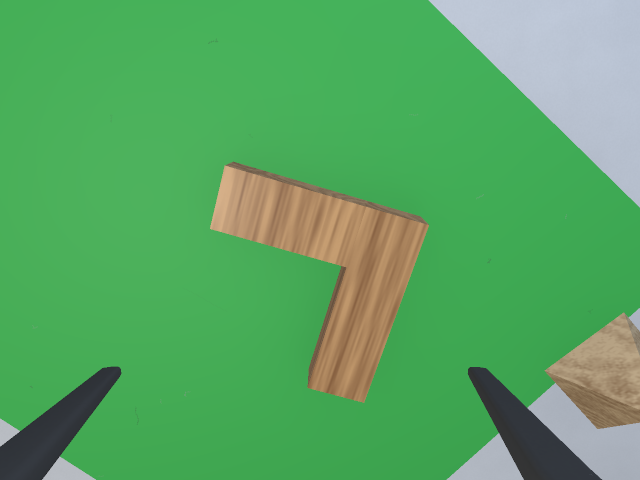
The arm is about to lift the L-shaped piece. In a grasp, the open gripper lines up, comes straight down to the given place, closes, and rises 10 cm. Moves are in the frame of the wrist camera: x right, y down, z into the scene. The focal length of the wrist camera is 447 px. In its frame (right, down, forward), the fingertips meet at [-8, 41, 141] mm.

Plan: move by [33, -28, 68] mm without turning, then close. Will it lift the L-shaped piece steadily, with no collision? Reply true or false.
true
